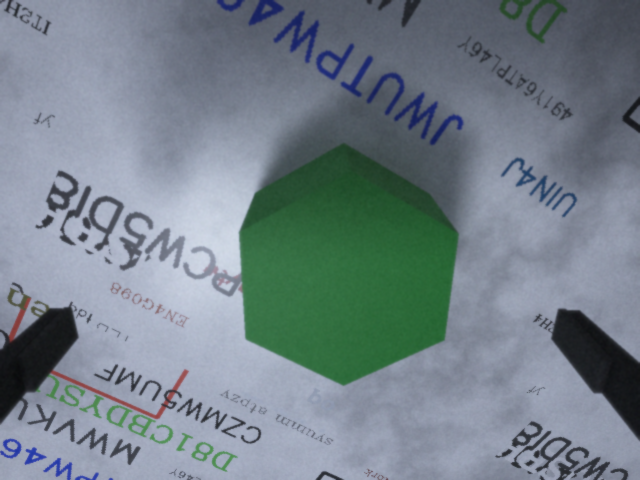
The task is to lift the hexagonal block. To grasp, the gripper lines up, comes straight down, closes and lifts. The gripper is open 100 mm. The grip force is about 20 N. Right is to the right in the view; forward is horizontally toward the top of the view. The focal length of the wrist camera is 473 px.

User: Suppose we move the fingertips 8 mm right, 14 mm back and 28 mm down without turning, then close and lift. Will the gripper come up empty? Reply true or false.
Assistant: false
